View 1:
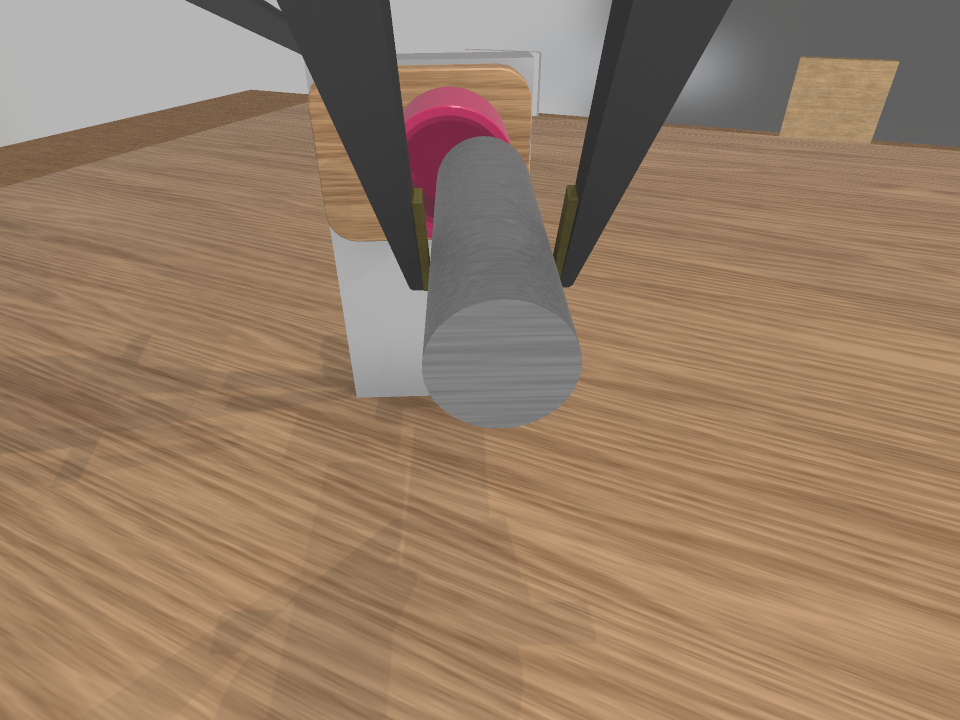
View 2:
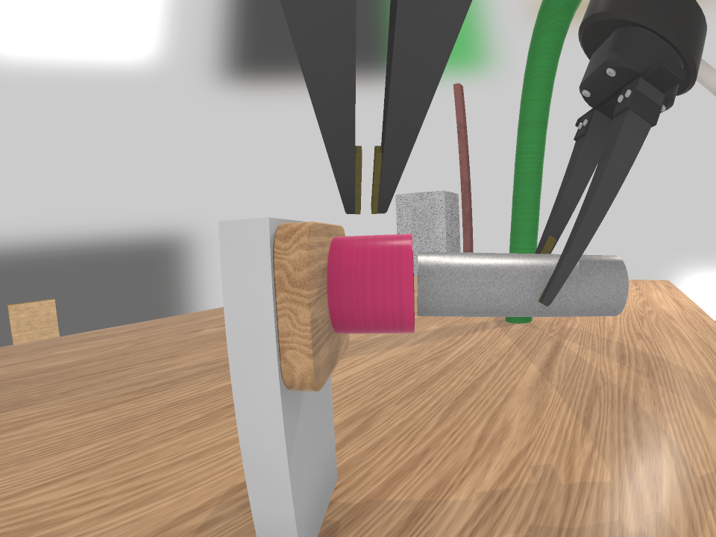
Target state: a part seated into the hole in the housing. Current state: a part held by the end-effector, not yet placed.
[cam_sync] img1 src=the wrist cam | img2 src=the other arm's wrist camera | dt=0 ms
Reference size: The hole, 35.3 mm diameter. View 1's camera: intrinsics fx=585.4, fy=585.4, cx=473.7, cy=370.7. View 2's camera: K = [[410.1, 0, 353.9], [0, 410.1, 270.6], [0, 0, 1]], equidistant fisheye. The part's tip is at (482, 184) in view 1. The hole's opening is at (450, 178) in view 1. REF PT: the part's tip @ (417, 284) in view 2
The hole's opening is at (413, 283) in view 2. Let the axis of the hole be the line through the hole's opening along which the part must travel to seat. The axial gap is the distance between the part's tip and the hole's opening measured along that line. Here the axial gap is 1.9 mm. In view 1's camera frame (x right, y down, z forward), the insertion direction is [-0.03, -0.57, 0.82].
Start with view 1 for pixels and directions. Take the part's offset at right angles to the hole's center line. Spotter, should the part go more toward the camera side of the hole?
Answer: Yes

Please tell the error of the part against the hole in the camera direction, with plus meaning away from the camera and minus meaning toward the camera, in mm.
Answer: +2 mm
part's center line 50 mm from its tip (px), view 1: (489, 249)
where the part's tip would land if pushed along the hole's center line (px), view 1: (482, 182)
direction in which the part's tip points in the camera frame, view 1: [-0.02, -0.60, 0.80]
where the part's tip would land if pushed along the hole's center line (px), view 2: (413, 284)
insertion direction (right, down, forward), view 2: [-0.99, 0.03, 0.15]
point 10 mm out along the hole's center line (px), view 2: (435, 282)
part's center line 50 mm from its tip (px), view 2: (519, 285)
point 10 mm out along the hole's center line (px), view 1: (449, 187)

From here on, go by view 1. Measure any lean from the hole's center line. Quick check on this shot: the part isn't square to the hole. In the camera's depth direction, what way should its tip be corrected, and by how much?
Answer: Away from the camera, 2°

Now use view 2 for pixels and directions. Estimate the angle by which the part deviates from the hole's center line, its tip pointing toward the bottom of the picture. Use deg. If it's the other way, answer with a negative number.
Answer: -2

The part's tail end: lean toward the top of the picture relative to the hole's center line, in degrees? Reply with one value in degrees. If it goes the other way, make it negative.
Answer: -2
